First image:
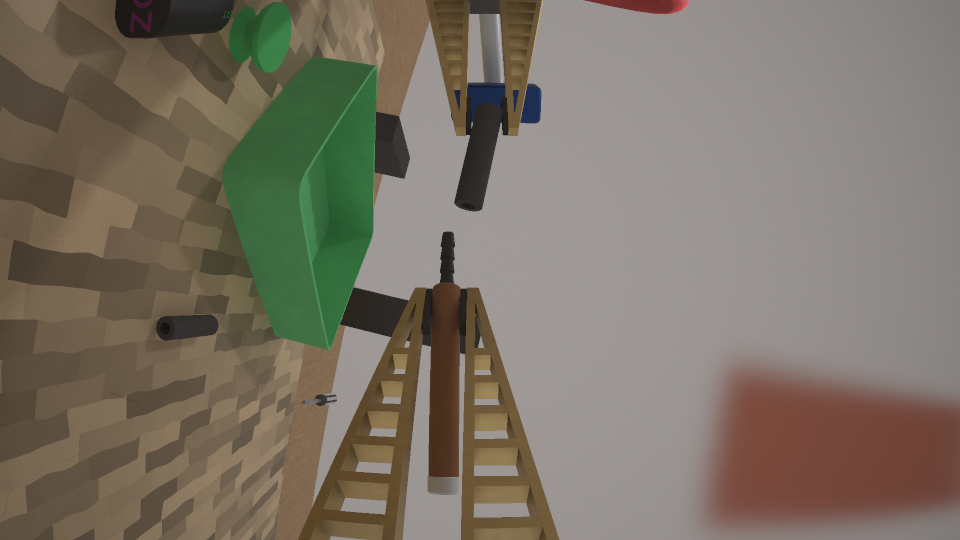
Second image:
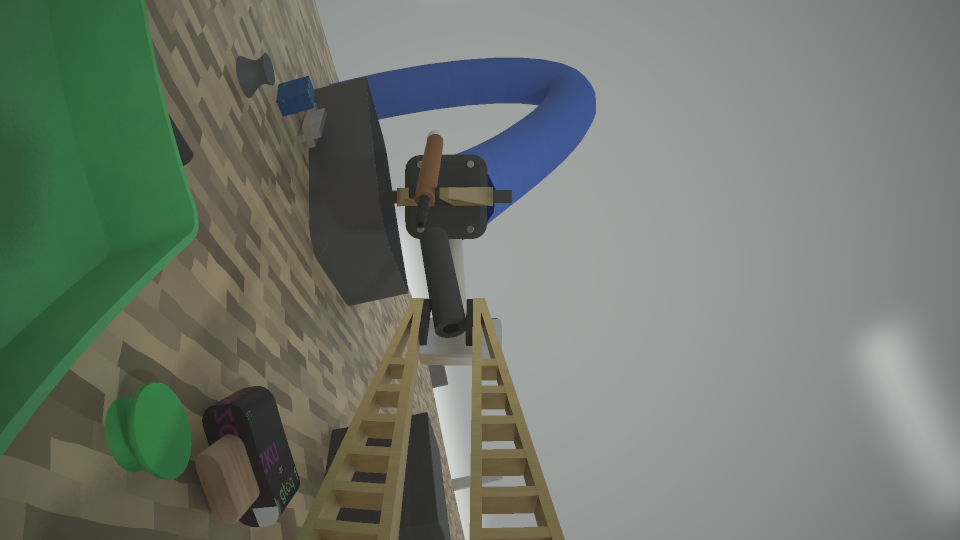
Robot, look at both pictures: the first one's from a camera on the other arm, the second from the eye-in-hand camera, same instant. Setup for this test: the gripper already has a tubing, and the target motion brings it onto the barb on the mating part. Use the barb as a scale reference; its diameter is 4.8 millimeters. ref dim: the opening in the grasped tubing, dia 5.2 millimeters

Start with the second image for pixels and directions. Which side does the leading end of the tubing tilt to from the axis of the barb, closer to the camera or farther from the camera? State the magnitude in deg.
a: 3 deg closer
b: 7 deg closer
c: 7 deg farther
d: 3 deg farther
b
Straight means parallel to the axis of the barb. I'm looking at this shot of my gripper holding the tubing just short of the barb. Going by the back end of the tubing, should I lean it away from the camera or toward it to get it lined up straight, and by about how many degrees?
Toward the camera, 7°
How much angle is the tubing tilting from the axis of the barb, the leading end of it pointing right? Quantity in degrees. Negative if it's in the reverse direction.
-13
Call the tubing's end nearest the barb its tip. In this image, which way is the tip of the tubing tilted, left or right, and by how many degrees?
Left, 13 degrees
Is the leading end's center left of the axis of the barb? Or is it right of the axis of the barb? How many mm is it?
right, 6 mm
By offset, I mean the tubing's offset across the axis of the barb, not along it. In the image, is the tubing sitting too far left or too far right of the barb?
Right
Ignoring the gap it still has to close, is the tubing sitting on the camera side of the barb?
Yes
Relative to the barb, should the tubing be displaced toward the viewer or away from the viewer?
Away from the viewer
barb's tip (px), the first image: (448, 233)
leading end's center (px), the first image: (468, 206)
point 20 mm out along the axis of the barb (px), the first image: (449, 182)
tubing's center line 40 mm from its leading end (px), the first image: (489, 110)
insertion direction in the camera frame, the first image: [0.00, 0.93, -0.38]
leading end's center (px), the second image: (433, 236)
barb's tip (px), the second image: (419, 224)
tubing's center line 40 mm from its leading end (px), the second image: (451, 328)
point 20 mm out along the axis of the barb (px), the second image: (414, 256)
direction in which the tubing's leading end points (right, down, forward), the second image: [-0.20, -0.74, 0.64]
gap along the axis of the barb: 12 mm
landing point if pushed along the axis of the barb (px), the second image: (435, 217)
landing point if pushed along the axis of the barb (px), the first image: (467, 237)
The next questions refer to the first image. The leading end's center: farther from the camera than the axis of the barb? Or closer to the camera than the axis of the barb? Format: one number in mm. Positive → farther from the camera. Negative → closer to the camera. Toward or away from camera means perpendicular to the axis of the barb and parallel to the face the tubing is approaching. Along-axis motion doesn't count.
+3
